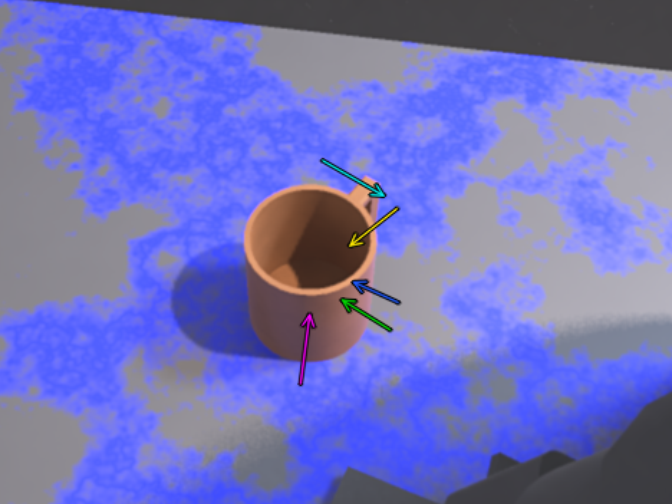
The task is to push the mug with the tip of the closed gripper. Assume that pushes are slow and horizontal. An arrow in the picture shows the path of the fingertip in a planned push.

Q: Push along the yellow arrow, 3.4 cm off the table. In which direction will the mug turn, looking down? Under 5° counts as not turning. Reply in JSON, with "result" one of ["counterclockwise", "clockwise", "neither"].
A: {"result": "neither"}
